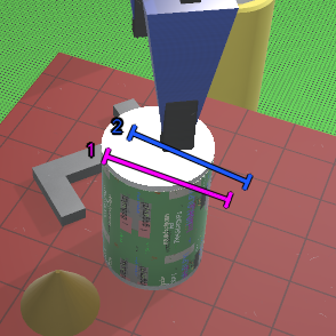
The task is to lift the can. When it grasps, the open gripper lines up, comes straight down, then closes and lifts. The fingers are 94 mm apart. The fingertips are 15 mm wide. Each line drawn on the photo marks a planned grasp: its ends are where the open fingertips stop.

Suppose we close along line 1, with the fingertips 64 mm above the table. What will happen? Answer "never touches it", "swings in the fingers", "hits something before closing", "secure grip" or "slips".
secure grip
